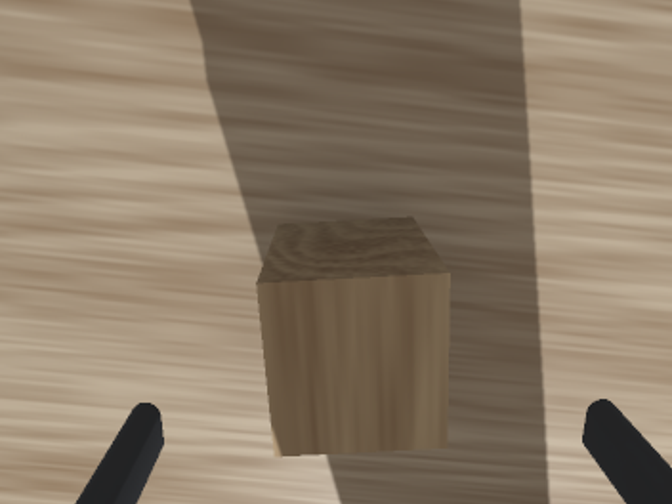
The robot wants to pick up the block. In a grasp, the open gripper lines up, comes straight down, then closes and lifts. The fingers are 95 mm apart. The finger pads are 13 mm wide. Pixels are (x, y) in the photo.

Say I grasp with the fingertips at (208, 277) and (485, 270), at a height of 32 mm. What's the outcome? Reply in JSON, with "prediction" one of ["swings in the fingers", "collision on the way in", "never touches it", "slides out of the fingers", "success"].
{"prediction": "success"}
